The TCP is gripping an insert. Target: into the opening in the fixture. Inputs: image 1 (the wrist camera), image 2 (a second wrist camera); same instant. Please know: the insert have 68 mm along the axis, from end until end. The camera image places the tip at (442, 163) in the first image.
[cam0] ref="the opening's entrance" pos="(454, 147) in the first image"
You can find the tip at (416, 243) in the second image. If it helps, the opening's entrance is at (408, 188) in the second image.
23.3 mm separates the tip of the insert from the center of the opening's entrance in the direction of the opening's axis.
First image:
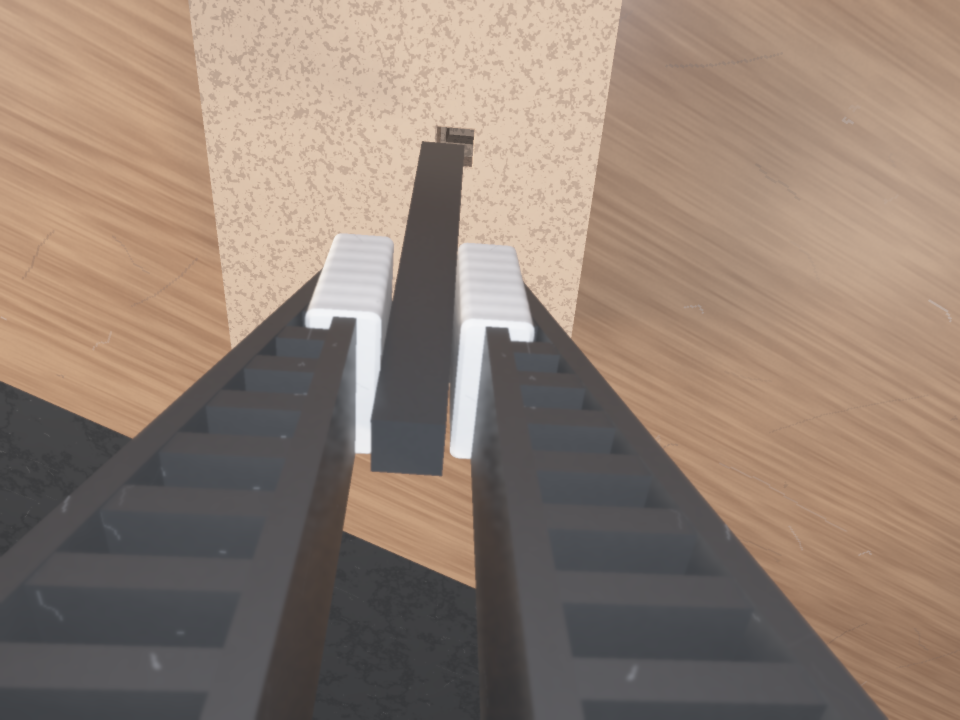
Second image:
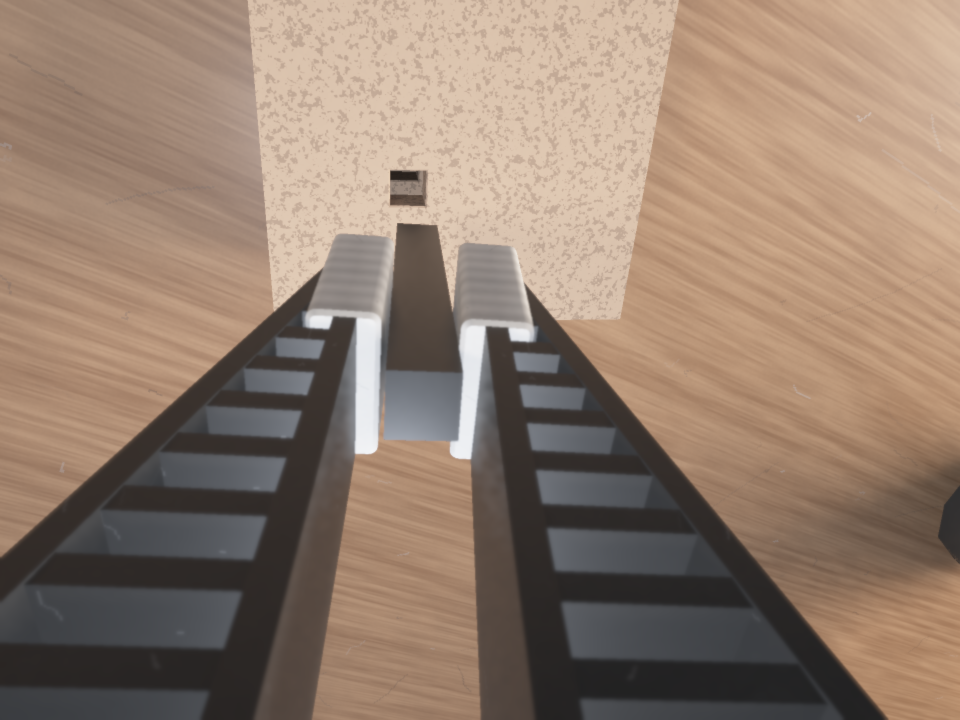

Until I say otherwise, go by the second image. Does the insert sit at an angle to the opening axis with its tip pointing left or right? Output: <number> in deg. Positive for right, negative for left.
2.2
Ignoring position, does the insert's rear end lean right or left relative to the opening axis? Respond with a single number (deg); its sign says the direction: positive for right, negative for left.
-2.2
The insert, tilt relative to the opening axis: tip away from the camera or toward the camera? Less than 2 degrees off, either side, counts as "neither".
away
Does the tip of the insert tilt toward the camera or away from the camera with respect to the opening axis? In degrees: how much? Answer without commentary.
8.9 degrees away
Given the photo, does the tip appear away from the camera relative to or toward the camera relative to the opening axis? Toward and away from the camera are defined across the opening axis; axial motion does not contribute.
away
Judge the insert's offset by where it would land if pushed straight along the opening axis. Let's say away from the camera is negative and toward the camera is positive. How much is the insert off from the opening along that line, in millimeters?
-2.9 mm
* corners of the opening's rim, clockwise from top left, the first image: (436, 126), (474, 129), (471, 167), (435, 164)
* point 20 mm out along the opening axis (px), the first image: (443, 175)
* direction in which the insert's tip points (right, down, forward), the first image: [0.01, -0.63, 0.78]
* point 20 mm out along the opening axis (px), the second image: (415, 221)
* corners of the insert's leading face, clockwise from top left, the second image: (396, 222), (437, 225), (435, 264), (395, 262)
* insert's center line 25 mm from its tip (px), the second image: (417, 282)
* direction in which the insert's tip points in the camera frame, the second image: [-0.09, -0.38, 0.92]
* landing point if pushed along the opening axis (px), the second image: (407, 202)
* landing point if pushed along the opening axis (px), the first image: (455, 131)
